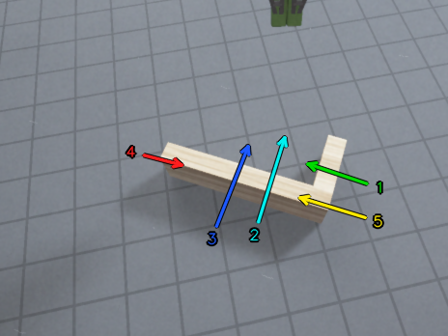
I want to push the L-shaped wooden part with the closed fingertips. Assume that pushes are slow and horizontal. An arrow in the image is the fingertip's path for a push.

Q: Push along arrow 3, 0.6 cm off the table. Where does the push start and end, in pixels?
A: From (216, 226) to (248, 146)

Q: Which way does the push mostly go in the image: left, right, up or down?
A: up

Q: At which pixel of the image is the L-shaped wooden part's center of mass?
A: (266, 180)

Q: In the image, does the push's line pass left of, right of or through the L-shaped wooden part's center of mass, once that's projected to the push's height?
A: Left of it

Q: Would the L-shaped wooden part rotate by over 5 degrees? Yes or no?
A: Yes
